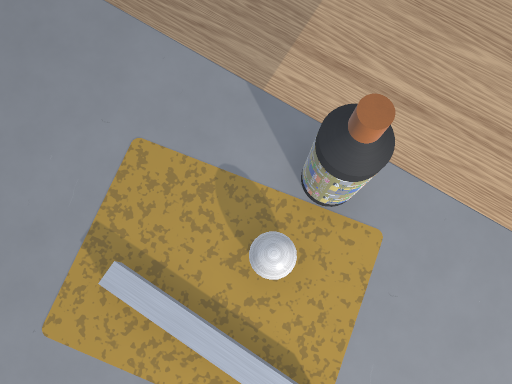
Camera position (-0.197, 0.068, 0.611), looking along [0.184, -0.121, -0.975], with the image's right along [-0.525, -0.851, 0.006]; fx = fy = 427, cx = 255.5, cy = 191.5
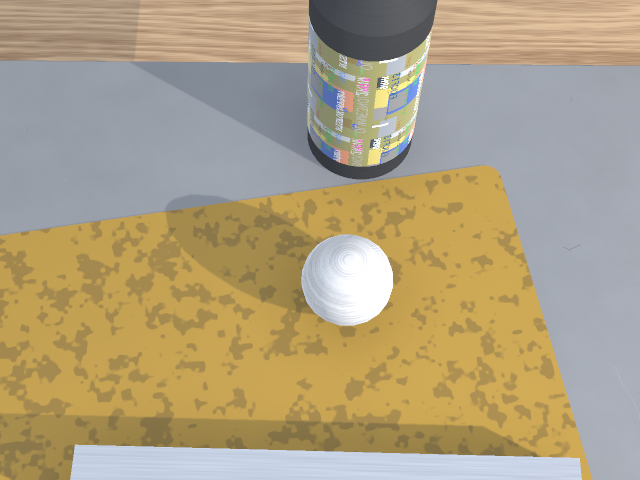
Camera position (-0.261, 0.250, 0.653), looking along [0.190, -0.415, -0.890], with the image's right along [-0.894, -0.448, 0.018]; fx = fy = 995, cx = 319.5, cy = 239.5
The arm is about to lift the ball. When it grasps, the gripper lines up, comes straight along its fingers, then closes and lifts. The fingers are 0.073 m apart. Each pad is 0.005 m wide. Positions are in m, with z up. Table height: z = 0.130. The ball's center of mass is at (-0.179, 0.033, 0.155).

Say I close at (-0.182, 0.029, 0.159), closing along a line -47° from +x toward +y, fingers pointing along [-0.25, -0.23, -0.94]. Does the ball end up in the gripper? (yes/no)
yes
